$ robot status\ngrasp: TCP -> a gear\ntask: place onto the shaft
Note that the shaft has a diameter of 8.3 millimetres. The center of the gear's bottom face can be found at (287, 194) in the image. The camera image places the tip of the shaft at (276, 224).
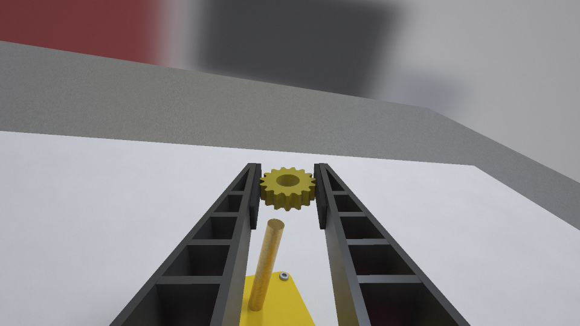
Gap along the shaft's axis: 15.6 mm

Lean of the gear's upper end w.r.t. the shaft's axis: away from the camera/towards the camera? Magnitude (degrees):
Towards, 4°

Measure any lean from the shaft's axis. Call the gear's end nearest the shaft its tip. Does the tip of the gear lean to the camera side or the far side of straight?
It leans to the far side, by 4°.
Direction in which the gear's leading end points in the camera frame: [-0.01, 0.89, 0.45]
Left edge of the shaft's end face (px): (267, 221)
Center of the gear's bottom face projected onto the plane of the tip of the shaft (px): (280, 221)

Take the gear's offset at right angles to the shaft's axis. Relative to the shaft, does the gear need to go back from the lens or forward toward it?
Forward toward the lens, 2.9 mm.
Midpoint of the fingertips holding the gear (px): (287, 173)
